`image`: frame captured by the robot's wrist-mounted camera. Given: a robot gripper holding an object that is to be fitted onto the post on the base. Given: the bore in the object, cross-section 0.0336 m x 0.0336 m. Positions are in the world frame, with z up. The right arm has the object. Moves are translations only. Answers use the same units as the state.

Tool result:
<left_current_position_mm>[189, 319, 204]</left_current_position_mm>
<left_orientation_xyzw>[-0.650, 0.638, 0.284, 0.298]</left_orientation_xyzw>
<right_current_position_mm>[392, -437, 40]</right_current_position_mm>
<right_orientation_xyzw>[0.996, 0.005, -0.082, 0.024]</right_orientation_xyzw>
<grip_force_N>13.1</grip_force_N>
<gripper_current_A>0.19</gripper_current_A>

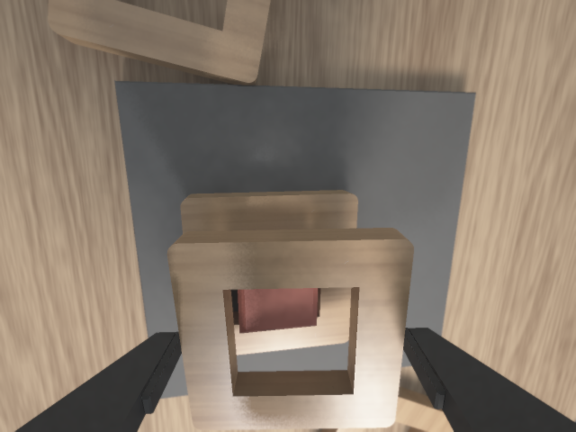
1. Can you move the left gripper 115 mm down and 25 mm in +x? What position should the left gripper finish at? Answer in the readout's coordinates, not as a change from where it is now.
[214, 319, 89]
